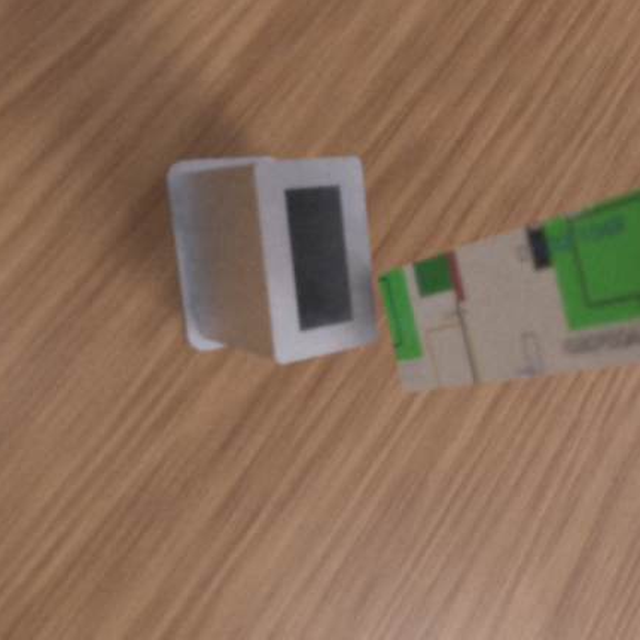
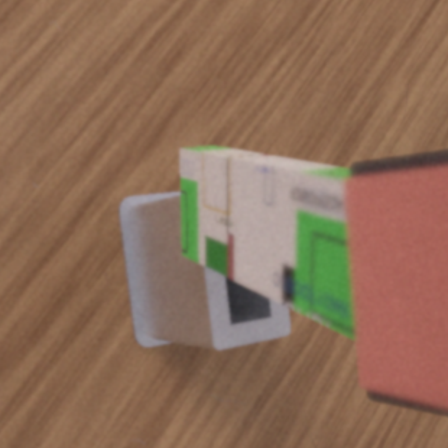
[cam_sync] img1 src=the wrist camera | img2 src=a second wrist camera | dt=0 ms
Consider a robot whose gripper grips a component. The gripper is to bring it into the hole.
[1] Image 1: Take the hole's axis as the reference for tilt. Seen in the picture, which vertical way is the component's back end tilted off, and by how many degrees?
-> Up, 14°

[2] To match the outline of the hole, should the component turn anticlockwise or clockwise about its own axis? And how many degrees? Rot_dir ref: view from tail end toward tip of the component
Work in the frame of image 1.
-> 0°

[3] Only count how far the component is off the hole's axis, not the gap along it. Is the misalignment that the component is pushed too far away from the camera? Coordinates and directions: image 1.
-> Yes

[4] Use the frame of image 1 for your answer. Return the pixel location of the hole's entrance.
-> (319, 257)

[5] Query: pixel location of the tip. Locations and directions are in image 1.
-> (402, 330)

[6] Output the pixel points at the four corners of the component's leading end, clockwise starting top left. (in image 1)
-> (380, 282), (402, 278), (424, 377), (403, 384)

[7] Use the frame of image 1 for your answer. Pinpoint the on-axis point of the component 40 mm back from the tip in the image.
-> (591, 287)

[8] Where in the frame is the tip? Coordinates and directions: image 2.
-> (195, 199)

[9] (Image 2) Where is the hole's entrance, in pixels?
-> (244, 265)

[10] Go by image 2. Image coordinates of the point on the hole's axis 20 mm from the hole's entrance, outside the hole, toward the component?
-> (308, 263)

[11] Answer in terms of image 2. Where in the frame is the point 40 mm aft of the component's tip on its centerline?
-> (326, 242)

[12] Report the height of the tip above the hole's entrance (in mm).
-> 3.9 mm

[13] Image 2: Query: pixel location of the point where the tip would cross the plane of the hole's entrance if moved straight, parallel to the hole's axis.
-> (185, 201)

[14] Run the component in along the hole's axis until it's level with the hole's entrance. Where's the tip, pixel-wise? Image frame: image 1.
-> (389, 328)
